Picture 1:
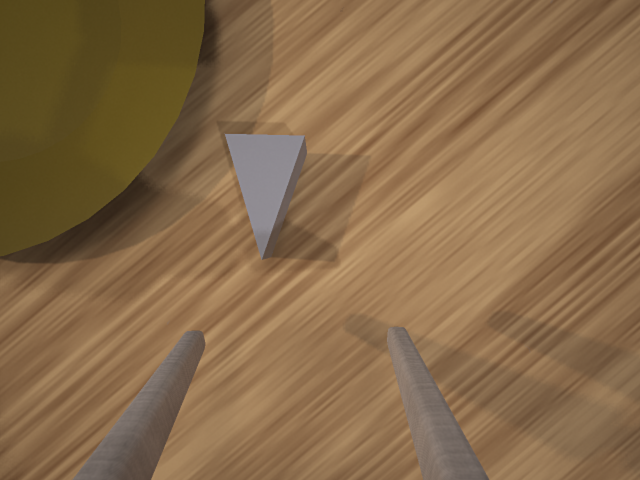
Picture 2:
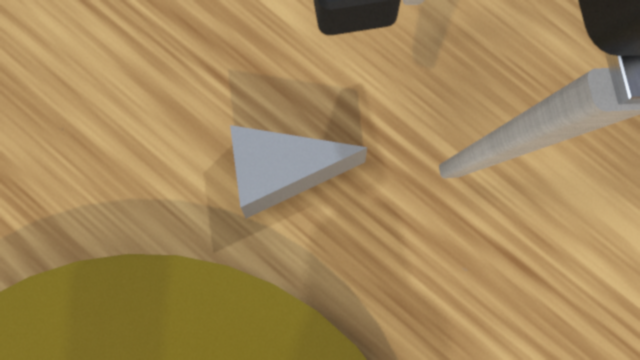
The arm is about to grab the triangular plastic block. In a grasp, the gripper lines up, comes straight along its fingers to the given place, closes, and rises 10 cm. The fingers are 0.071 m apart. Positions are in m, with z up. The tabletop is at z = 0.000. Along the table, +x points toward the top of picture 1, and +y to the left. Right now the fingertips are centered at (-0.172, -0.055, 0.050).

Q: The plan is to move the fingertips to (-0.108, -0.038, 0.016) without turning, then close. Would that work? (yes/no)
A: yes
